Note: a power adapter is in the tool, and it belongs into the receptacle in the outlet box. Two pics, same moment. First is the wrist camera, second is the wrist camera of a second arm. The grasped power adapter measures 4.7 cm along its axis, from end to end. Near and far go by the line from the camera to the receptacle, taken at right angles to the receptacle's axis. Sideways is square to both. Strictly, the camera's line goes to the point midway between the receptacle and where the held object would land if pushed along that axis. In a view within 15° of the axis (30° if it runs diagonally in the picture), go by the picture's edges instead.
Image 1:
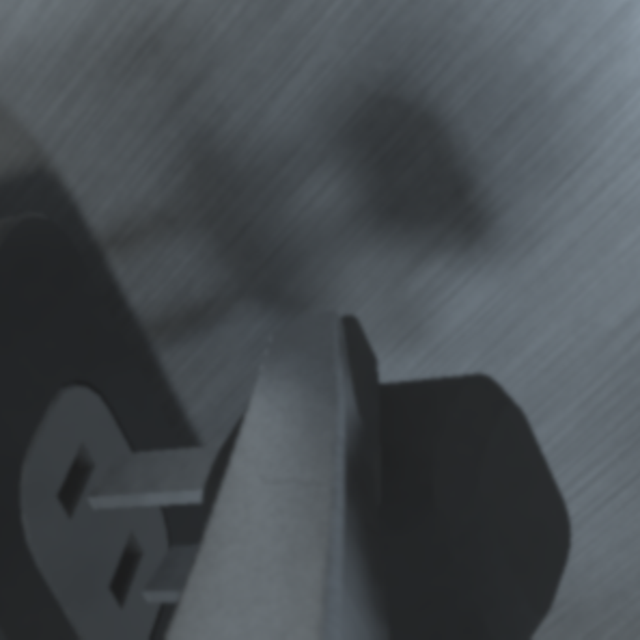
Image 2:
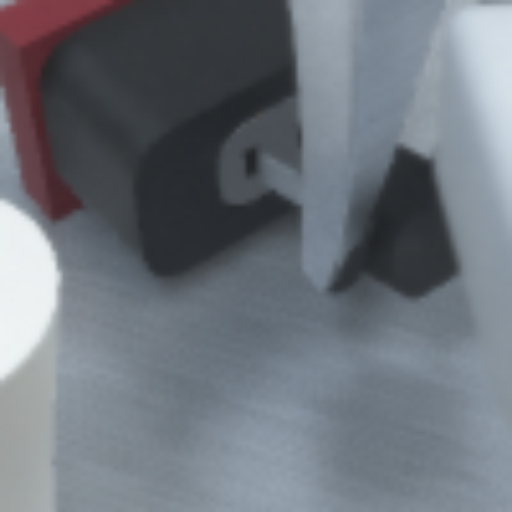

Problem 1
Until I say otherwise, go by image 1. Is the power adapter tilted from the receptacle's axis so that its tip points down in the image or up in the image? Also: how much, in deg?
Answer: 6° up
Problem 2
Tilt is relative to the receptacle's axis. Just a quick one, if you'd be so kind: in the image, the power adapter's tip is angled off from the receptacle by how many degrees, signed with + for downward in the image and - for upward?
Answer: -6°
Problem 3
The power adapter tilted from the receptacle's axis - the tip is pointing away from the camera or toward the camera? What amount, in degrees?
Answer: 12° away
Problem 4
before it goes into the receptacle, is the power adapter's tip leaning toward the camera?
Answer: no
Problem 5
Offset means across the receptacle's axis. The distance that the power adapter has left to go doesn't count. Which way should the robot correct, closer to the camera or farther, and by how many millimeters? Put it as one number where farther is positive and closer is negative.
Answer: +1.0 mm
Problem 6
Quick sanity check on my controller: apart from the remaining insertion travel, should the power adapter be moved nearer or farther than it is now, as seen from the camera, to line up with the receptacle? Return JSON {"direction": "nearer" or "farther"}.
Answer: {"direction": "farther"}
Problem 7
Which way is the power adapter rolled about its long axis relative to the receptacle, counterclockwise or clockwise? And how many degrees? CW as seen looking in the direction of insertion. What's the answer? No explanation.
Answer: 2° clockwise
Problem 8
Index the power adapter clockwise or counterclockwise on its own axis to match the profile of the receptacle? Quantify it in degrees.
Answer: 2° counterclockwise
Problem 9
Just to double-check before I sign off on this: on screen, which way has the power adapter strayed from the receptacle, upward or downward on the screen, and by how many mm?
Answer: Downward, 0.9 mm
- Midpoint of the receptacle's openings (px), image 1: (101, 525)
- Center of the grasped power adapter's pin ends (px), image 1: (130, 528)
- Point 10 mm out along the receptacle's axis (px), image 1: (185, 508)
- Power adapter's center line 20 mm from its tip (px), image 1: (285, 520)
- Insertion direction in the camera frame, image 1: [-0.93, 0.28, 0.25]
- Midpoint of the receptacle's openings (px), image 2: (277, 148)
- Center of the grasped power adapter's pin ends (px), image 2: (289, 154)
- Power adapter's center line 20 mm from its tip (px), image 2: (355, 191)
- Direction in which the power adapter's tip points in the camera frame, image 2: [-0.61, -0.37, 0.70]
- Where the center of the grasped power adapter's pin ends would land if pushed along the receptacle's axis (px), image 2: (277, 143)
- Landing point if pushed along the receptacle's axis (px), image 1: (97, 534)
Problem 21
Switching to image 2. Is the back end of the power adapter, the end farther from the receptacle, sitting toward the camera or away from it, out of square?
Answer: Toward the camera
